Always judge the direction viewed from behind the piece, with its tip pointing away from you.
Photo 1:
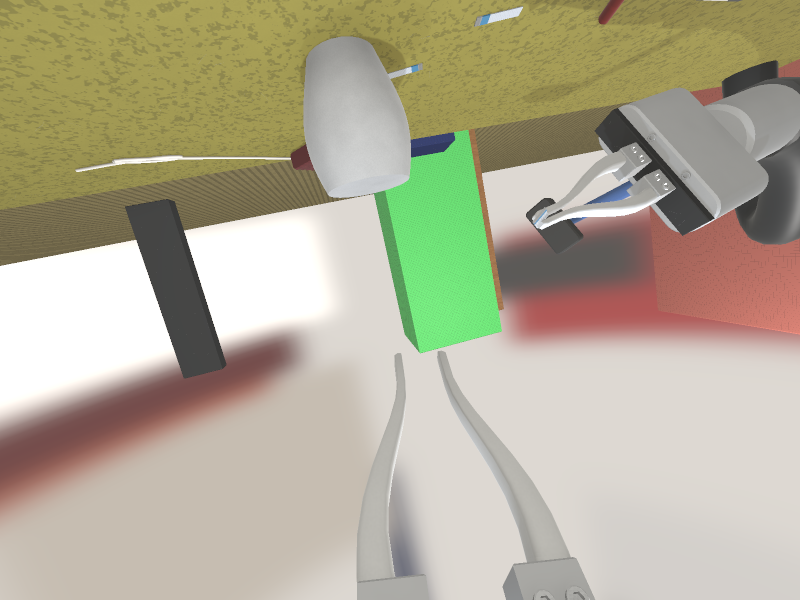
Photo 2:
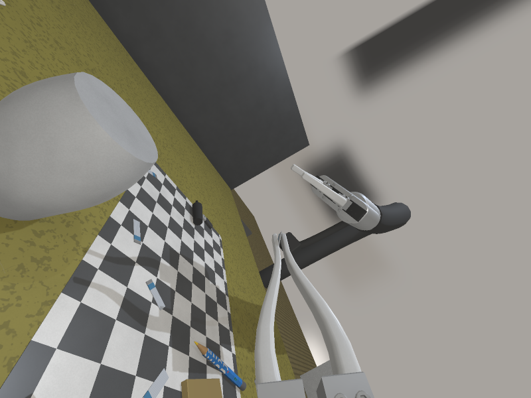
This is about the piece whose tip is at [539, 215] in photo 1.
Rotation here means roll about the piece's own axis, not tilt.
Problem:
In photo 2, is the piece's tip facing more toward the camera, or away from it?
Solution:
away
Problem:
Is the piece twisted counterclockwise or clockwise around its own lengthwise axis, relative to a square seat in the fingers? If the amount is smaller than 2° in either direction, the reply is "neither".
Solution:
clockwise
